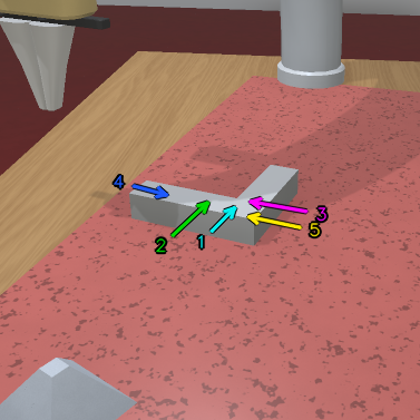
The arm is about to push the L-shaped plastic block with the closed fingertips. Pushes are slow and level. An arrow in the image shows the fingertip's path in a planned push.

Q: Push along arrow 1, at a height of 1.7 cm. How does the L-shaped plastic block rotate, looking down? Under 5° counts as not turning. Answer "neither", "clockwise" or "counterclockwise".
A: counterclockwise
